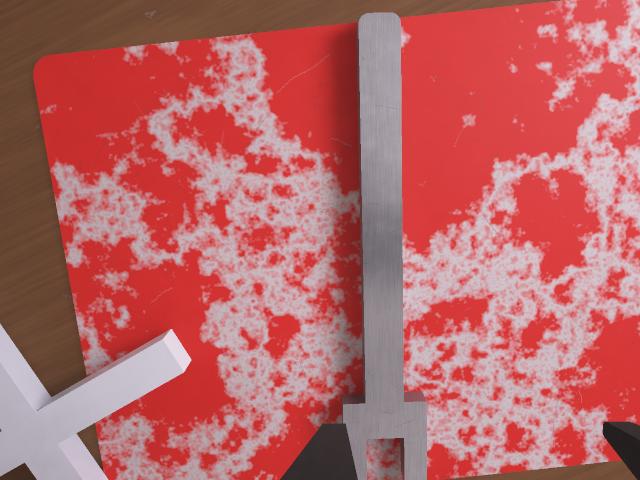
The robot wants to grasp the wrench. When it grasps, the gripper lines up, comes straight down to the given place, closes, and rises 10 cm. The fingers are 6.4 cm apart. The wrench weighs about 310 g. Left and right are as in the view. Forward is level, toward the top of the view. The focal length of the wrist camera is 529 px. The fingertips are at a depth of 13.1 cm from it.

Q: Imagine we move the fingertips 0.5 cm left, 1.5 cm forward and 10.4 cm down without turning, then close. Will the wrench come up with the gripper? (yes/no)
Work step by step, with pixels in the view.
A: Open fingertips: (317, 277) and (463, 277)
Their height above the table: 0.6 cm
Way in: clear.
The fingers overlap it by 0.4 cm from their tips.
Width at the pads: 1.6 cm
Once gripped, the pads press on it head-on.
Weight: about 310 g
Center of mass: (381, 282), 0.2 cm horizontally from the middle of where it's gripped
The pads can hold that.
Answer: yes
